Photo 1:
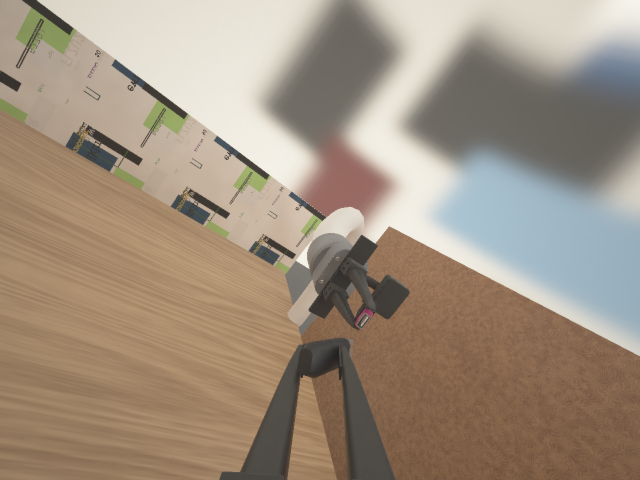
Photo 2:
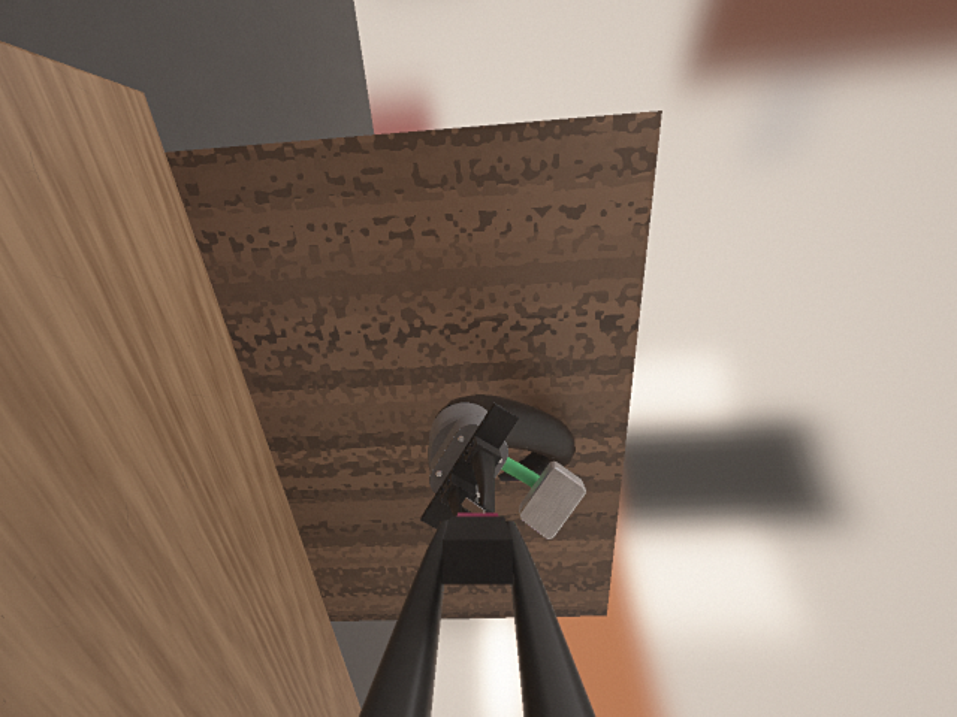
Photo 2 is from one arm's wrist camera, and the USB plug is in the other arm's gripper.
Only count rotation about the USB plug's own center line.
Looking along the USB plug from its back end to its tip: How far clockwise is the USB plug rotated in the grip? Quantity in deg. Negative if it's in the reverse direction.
7
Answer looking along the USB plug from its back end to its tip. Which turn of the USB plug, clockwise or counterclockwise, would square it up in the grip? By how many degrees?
7 degrees counterclockwise
